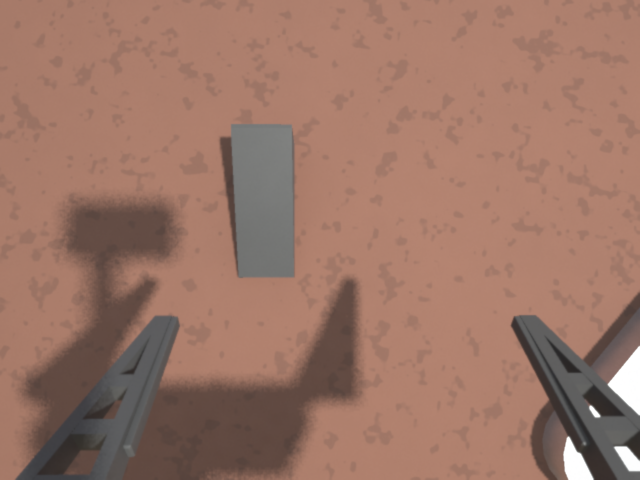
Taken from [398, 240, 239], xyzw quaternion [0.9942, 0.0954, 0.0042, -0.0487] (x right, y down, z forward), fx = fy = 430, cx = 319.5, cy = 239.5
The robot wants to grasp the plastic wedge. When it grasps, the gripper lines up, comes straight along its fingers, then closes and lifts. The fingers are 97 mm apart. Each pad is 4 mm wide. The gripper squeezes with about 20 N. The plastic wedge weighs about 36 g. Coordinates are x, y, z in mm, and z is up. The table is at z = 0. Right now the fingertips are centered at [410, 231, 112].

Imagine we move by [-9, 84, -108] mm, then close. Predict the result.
A finger hits the plastic wedge on the way in.

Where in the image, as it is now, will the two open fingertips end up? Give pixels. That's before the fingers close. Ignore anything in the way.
[256, 149] and [429, 150]

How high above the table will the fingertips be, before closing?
4 mm

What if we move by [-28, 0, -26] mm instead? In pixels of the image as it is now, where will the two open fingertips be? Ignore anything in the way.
[122, 298] and [398, 298]

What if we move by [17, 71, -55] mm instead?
[294, 154] and [515, 155]

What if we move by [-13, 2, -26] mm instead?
[167, 299] and [442, 299]

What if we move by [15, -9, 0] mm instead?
[223, 361] and [557, 360]

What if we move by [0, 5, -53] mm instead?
[221, 297] and [455, 297]

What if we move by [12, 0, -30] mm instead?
[239, 319] and [507, 319]
